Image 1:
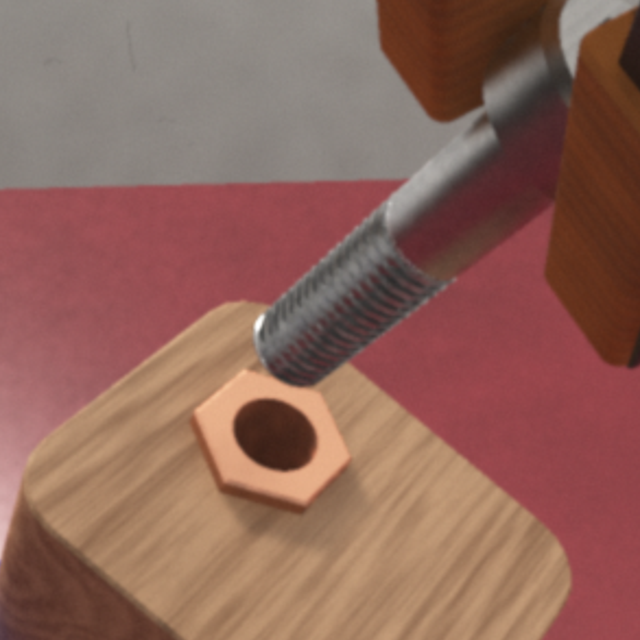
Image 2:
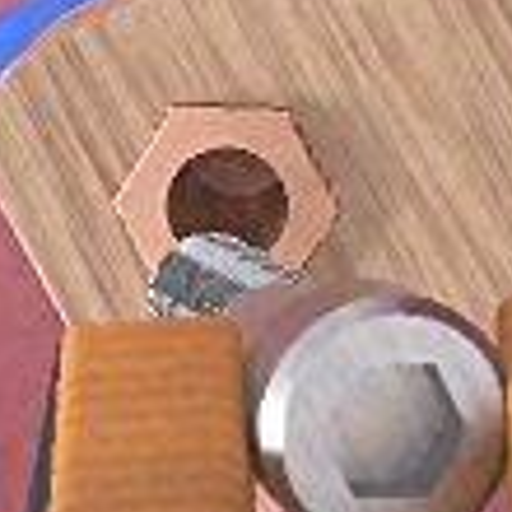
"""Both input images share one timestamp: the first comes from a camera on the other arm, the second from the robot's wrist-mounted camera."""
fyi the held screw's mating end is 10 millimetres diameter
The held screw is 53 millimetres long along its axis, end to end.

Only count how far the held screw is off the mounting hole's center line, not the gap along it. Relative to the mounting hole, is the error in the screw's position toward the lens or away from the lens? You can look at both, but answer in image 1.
Toward the lens
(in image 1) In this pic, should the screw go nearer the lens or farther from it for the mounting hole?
Farther
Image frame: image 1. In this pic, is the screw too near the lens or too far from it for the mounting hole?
Too near
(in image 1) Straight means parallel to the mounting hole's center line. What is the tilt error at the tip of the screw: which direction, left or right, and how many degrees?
Left, 14°
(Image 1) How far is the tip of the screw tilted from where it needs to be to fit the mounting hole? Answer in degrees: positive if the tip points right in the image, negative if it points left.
-14°
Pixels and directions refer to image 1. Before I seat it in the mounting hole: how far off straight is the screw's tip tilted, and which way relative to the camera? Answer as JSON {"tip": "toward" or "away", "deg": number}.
{"tip": "away", "deg": 6}
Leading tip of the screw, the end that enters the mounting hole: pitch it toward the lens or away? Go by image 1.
Toward the lens
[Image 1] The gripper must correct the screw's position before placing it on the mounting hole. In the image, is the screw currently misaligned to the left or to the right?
To the left
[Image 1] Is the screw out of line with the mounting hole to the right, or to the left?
left
